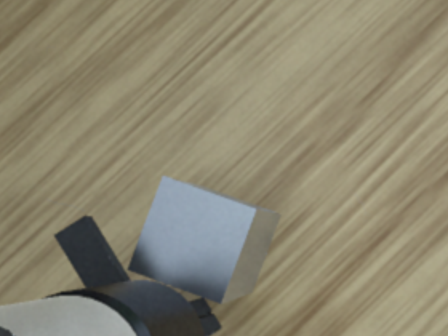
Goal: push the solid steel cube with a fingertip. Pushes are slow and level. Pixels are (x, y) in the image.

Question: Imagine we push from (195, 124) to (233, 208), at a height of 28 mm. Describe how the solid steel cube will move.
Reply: It slides, and turns clockwise by about 25° (seen from above).
